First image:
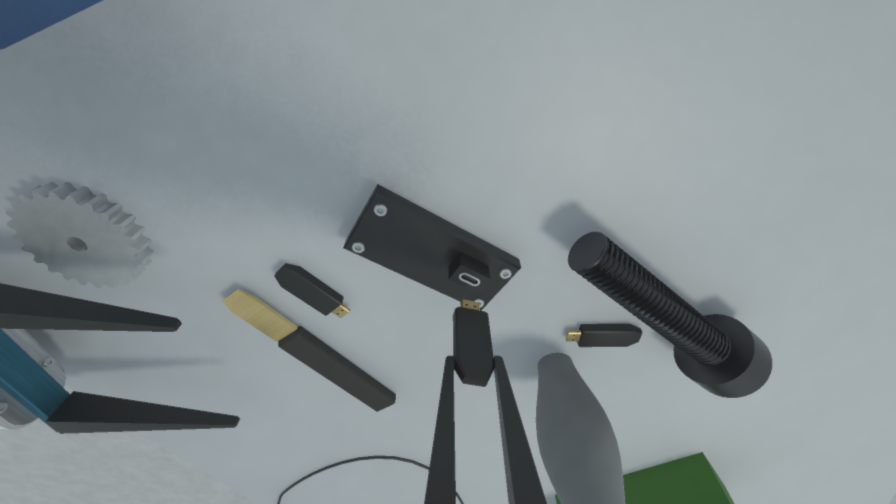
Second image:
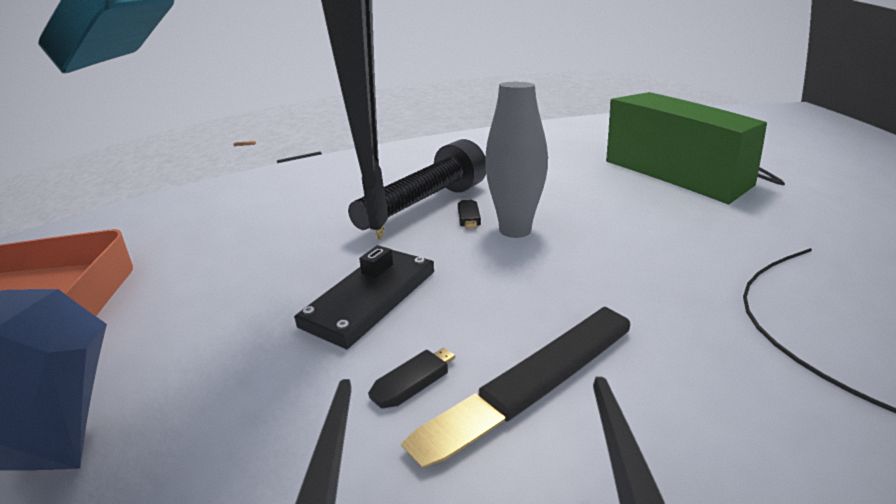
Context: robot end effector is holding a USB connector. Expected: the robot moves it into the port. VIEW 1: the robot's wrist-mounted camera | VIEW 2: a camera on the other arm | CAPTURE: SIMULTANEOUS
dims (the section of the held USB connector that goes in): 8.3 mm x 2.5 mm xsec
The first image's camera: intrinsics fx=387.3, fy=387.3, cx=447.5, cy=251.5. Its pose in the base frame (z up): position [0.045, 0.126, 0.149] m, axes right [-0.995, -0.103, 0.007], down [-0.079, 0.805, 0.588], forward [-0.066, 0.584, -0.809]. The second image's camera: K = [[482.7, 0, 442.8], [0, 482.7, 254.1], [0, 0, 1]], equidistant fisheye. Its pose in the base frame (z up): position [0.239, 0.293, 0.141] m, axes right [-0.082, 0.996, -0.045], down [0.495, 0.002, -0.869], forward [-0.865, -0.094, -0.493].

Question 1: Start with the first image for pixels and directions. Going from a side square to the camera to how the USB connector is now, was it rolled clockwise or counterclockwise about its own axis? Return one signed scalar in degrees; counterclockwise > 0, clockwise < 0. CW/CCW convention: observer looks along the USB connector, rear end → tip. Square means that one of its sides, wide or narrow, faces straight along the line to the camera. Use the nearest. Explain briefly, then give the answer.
Across its tip, its midline runs from (460, 300) to (478, 304)
Square to the camera, that would run from (460, 303) to (479, 301)
So it's rolled about 19° clockwise
Final answer: -19
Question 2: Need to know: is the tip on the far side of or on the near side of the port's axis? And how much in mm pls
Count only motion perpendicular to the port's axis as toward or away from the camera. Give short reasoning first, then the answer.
The first image: tip at (469, 302), port at (469, 279)
The second image: tip at (380, 235), port at (375, 253)
Let g be the gap along the axis, d the offset away from the first image's camera, and s the offset to the right in the first image
s ≈ -0.8 mm
In the first image it looks 9.7 mm out along the axis: 0.65 g + 0.76 d = 9.7
In the second image it looks 8.5 mm out along the axis: 0.88 g - 0.04 d + 0.48 s = 8.5
Solving: g = 10.3 mm, d = 4.0 mm
Final answer: Far side, 4.0 mm
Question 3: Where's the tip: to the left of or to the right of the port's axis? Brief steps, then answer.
Tip at (469, 302), port at (469, 279)
Gap along the axis ≈ 10.3 mm
Pushed straight in, it lands at (468, 286)
Its miss has a component of 1.8 px left
Scale that way ≈ 2.26 px/mm
Offset = 1.8 / 2.26 = 0.8 mm
Final answer: Left
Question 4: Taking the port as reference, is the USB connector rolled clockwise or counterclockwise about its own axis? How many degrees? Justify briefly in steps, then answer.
Across its tip, its midline runs from (460, 300) to (478, 304)
Matched to the port, that would run from (461, 298) to (477, 306)
So it's rolled about 18° counterclockwise
Final answer: Counterclockwise, 18 degrees
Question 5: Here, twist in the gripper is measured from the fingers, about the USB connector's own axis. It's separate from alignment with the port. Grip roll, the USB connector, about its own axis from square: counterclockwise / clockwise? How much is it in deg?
Clockwise, 14 degrees
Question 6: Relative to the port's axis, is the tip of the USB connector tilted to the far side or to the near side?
Far side
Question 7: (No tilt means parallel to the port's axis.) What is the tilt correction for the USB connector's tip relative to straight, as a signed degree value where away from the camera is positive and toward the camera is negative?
-2°
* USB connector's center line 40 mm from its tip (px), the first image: (475, 381)
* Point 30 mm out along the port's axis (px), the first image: (473, 330)
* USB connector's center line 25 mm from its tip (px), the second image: (374, 191)
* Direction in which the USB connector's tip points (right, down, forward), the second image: [0.08, 0.86, 0.50]
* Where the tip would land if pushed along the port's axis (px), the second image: (383, 253)
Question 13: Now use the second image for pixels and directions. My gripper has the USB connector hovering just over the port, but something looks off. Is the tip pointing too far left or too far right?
Too far right.
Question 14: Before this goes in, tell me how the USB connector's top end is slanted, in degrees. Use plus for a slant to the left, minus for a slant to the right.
+2°
